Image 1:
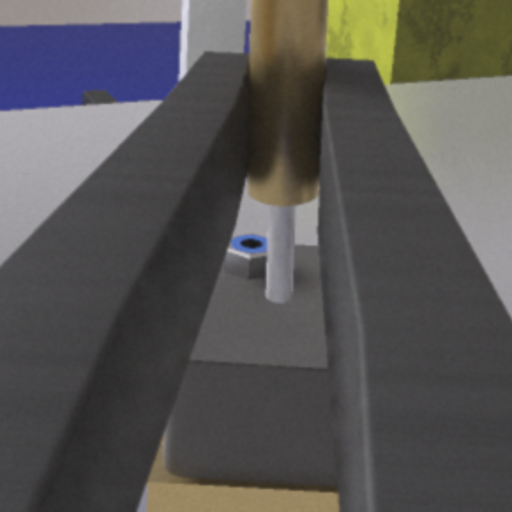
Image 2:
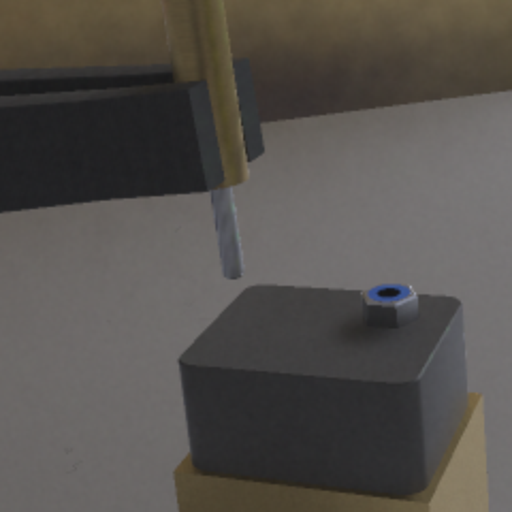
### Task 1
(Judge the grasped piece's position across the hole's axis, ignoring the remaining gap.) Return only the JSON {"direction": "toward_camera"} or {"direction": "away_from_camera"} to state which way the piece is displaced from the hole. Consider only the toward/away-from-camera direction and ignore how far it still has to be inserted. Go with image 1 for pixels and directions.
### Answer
{"direction": "toward_camera"}
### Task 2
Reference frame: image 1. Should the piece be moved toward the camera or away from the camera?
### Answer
away from the camera
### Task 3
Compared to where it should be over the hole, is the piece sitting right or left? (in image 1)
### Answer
right
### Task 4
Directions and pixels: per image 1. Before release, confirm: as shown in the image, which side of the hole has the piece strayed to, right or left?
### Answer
Right
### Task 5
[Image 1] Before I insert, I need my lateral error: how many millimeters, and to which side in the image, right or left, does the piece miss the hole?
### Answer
5.1 mm, right
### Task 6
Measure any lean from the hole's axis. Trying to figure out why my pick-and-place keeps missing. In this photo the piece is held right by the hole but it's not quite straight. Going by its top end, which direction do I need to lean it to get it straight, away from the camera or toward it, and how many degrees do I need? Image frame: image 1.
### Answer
Away from the camera, 3°
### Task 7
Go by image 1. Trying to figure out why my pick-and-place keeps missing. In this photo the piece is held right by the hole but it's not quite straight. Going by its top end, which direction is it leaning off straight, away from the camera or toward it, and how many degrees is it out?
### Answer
Toward the camera, 3°
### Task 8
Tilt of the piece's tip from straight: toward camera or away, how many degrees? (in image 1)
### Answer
Away, 3°
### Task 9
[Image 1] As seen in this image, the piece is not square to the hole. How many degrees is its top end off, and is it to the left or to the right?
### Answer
2 degrees, to the left
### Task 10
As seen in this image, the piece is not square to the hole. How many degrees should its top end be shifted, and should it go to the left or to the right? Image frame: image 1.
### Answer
2 degrees, to the right
